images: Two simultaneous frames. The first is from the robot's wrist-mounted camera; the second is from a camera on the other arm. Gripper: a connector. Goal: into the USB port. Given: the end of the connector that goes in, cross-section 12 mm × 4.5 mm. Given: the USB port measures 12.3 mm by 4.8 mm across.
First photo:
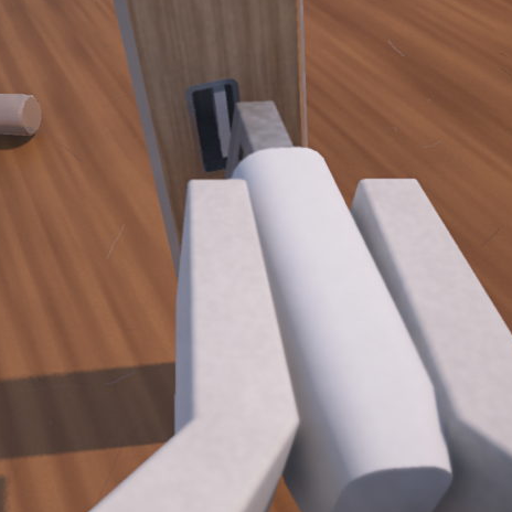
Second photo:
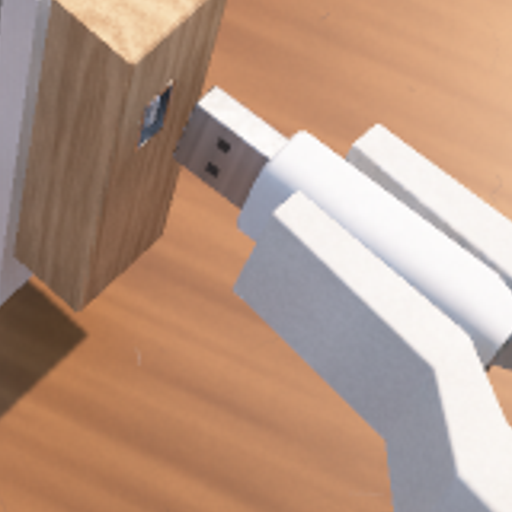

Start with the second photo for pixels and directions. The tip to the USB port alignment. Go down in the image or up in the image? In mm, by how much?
down, 2.7 mm
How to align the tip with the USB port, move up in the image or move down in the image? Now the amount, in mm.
down, 2.7 mm
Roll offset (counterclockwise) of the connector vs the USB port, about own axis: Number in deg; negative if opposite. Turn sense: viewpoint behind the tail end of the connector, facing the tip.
-13
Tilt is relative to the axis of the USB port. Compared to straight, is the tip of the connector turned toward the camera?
Yes
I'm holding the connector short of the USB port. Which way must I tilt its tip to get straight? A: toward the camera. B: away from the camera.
B
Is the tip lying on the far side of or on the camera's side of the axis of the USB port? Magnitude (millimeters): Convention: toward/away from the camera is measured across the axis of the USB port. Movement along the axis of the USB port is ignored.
far side, 1.5 mm
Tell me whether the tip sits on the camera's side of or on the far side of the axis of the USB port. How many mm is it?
far side, 1.5 mm
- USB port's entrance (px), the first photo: (217, 130)
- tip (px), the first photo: (247, 145)
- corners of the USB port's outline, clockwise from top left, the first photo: (191, 91), (231, 83), (241, 166), (204, 173)
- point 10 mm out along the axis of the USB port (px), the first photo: (226, 179)
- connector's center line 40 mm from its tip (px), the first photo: (349, 425)
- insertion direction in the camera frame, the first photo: [0.00, -0.73, 0.69]
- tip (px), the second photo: (192, 121)
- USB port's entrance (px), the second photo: (154, 116)
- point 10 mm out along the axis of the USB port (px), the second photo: (212, 167)
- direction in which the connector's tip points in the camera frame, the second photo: [-0.75, -0.60, 0.28]
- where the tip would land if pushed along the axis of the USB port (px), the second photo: (170, 102)
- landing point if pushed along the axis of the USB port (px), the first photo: (242, 127)
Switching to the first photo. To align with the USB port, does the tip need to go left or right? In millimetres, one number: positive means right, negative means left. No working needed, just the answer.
-3.1
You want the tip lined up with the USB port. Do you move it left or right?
left
